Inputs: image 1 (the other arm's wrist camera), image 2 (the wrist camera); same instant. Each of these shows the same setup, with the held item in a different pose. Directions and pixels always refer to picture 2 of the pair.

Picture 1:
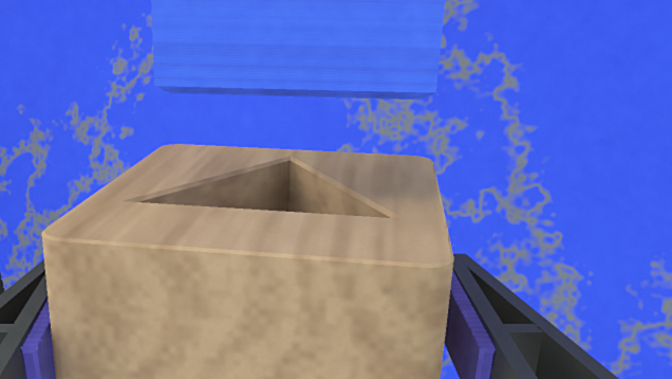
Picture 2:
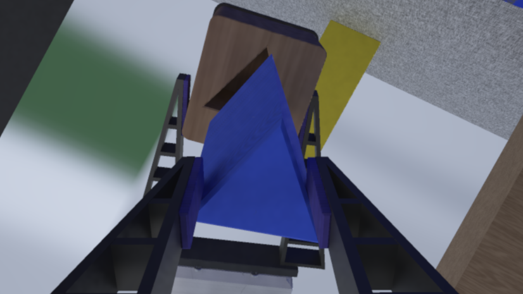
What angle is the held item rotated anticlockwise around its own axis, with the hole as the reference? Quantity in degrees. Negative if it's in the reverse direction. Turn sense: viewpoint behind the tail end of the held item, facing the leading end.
5

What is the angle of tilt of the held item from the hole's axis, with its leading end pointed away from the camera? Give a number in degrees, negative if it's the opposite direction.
0

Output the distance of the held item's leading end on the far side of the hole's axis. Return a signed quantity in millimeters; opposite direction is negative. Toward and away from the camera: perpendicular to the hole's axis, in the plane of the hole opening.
-0.5
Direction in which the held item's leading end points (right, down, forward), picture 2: [-0.01, -0.40, 0.92]

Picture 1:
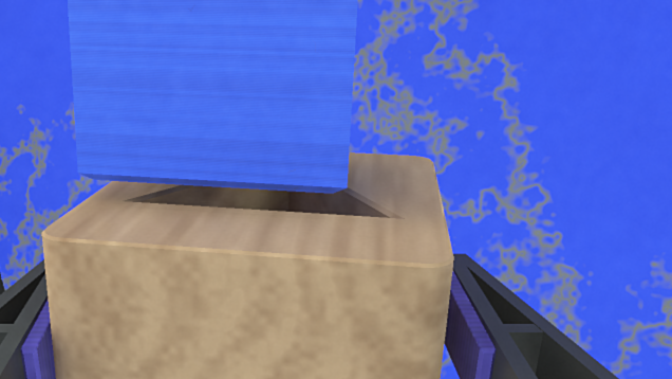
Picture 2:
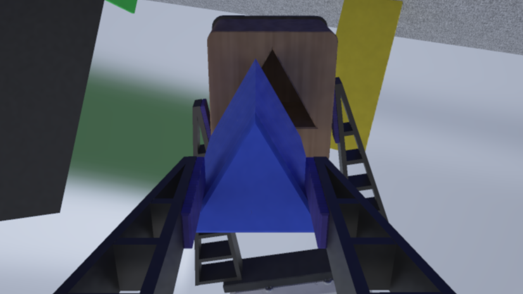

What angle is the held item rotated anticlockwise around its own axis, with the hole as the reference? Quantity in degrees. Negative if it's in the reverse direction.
0

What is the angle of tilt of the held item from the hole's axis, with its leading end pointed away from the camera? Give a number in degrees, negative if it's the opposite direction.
2

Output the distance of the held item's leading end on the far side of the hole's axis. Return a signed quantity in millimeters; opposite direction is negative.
2.5
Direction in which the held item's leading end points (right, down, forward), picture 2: [-0.01, -0.37, 0.93]

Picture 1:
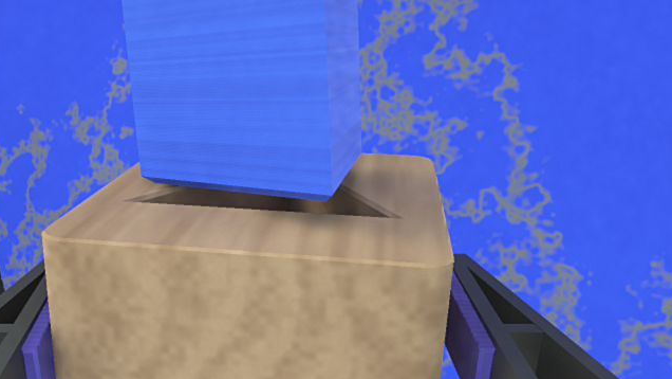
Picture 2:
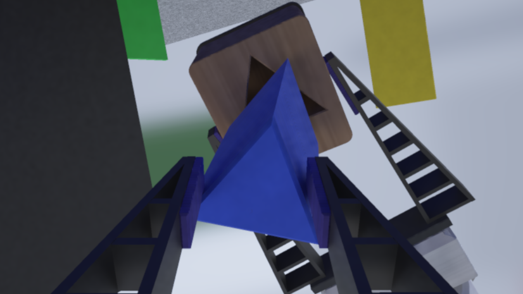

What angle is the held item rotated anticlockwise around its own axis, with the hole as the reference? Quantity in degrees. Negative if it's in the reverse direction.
-33

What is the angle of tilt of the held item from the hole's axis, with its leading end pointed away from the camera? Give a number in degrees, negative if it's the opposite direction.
3

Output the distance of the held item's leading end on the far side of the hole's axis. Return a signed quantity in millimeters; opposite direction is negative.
2.0
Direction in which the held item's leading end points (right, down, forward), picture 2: [0.10, -0.37, 0.92]

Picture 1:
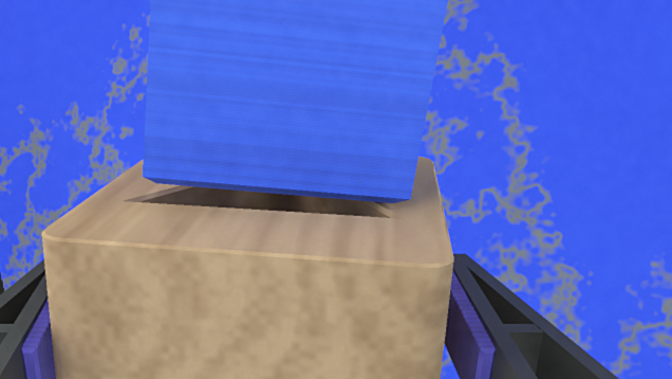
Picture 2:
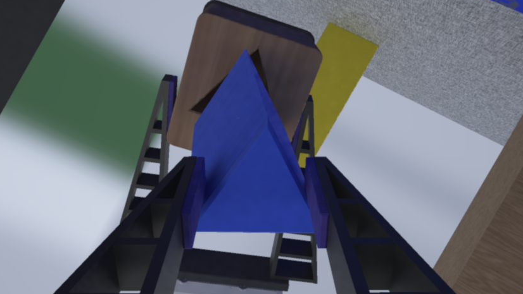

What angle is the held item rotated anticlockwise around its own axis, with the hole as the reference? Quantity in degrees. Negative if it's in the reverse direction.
13

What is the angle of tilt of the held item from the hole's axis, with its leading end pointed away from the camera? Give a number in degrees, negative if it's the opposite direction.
-1

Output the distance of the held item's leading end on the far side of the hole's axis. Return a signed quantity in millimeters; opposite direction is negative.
-0.1
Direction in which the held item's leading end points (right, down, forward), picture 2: [-0.10, -0.43, 0.90]

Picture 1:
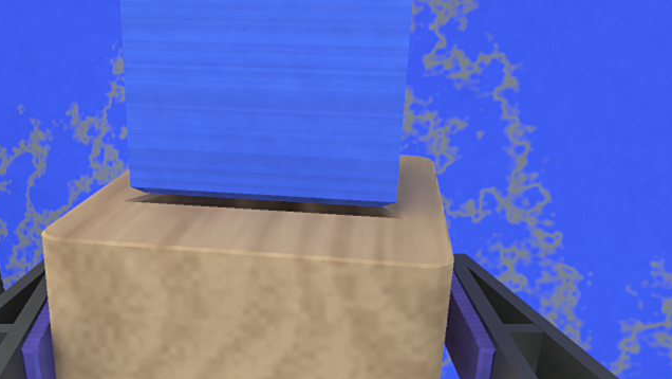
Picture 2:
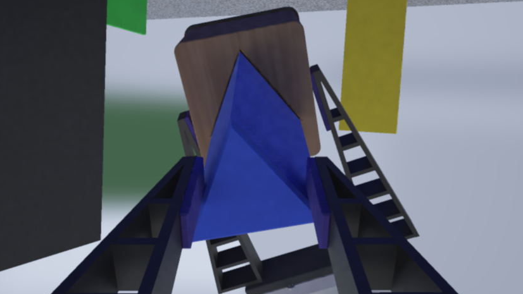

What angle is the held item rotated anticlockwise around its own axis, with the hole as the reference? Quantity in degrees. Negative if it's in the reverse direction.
0

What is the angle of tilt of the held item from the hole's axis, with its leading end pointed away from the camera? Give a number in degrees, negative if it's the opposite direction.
0

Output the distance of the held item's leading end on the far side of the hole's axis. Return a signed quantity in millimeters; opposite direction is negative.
0.0
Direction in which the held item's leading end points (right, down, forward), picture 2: [-0.01, -0.41, 0.91]
